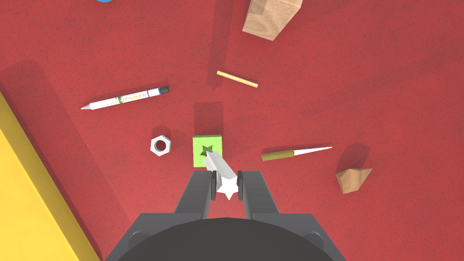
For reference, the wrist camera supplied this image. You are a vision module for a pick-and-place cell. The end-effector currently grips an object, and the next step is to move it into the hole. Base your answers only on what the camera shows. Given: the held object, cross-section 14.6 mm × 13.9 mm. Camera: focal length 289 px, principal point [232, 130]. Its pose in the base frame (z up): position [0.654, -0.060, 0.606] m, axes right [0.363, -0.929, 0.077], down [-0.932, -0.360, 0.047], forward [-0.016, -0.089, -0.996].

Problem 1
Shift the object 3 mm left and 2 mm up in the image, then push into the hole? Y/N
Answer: No. Tilt the object's rear end 6 deg left and 2 deg up in the image, pivoting on its tip. Twist it 2 deg counterclockwise, as seen from its rear end. Then make that move, and guide it straight in.
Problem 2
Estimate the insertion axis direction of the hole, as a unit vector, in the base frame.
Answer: [0.00, 0.00, -1.00]
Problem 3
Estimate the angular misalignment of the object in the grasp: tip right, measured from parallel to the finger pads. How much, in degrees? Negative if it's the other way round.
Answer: -9
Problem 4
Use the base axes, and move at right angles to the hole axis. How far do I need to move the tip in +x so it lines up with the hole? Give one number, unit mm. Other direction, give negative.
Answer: 0
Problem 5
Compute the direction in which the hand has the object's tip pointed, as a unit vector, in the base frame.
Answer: [0.00, 0.11, -0.99]
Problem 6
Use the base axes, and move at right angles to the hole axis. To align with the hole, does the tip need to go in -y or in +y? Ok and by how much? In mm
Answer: 4 mm +y
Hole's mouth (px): [207, 151]
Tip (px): [211, 157]
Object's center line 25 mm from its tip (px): [214, 162]
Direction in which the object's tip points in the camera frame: [-0.18, -0.09, 0.98]
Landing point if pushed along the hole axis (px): [211, 153]
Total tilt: 6 deg
